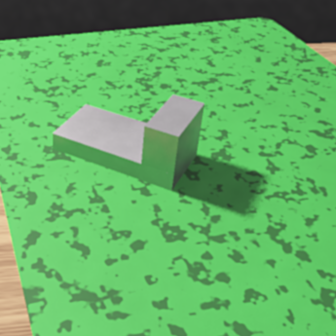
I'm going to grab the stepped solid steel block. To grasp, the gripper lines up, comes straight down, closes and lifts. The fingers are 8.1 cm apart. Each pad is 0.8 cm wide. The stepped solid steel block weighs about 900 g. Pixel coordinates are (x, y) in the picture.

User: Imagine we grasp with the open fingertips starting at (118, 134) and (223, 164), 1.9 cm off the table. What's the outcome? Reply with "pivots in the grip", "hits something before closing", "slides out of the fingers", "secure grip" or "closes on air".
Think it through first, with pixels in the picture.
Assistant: Way in: clear.
The fingers overlap it by 2.8 cm from their tips.
Width at the pads: 2.5 cm
Once gripped, the pads press on it head-on.
Weight: about 900 g
Center of mass: (141, 140), 2.5 cm horizontally from the middle of where it's gripped
The pads can hold that.
Answer: secure grip
